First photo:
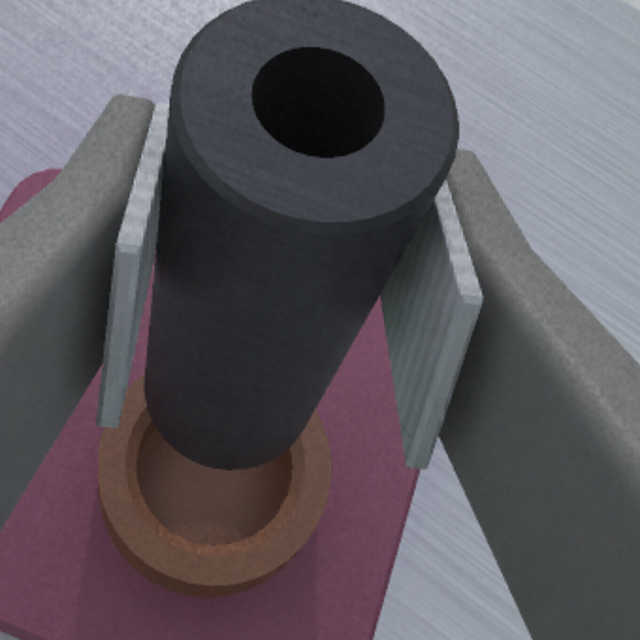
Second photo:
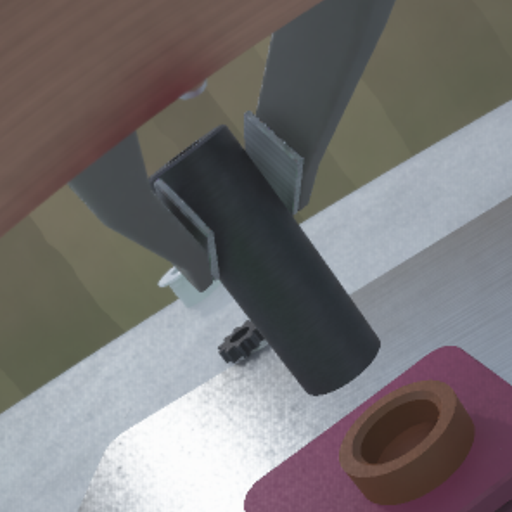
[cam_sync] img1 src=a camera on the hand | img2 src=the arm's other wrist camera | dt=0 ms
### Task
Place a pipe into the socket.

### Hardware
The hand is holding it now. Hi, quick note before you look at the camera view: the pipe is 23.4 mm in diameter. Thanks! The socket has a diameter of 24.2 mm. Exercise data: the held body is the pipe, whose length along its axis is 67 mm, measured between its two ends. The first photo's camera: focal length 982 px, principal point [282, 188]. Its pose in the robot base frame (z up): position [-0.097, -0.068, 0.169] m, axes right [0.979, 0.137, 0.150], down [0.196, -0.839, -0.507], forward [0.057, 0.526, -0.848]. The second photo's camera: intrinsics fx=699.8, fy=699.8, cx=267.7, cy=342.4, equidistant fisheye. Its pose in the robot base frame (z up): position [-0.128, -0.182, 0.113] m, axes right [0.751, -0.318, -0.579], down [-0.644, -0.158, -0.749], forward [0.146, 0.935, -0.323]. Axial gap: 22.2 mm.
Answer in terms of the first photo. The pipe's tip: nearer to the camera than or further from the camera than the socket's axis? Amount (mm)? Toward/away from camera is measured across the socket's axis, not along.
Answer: Further, 4.2 mm
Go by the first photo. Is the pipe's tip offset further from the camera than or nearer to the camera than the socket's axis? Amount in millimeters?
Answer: Further, 4.2 mm
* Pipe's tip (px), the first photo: [230, 384]
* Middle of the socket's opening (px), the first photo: [216, 460]
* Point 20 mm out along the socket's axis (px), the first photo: [230, 421]
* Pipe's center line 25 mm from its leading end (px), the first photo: [253, 310]
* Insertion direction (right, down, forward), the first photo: [-0.15, 0.51, 0.85]
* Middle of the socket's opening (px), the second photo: [395, 426]
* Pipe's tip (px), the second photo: [341, 364]
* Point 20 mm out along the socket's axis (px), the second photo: [356, 371]
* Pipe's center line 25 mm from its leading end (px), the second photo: [286, 288]
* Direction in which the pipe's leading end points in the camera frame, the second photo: [0.58, 0.75, 0.32]
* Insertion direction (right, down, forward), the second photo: [0.58, 0.75, 0.32]
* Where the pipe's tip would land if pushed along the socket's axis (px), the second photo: [385, 424]
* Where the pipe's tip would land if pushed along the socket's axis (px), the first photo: [215, 432]
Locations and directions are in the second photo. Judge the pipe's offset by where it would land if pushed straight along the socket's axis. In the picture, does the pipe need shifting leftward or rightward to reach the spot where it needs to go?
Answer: It needs shifting rightward.
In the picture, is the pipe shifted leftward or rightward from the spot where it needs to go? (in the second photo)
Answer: It's shifted leftward.
